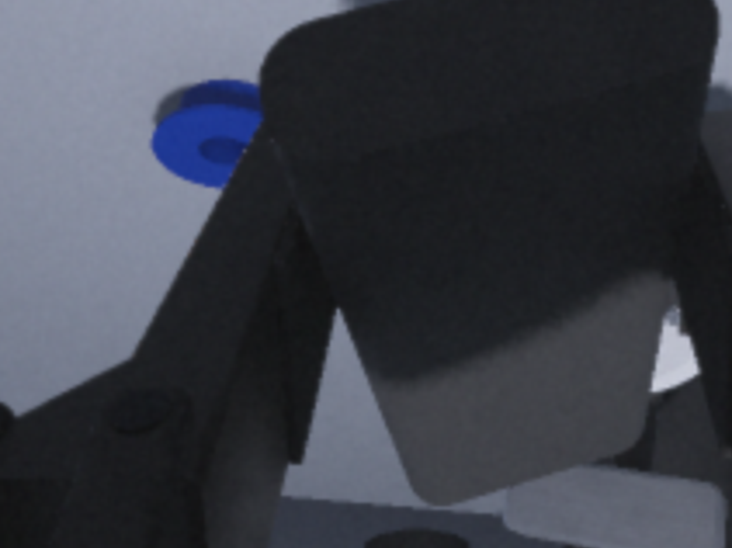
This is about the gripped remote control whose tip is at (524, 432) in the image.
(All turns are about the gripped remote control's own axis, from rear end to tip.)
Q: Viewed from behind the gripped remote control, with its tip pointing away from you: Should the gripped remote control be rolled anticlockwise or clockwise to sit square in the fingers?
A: Clockwise
